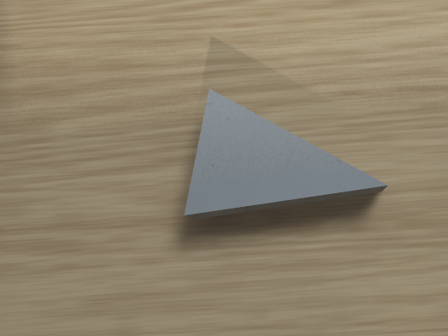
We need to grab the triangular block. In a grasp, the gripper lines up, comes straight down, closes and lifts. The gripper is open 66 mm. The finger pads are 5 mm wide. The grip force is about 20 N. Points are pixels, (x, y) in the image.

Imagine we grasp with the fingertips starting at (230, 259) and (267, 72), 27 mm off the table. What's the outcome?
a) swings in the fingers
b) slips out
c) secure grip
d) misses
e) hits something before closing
d
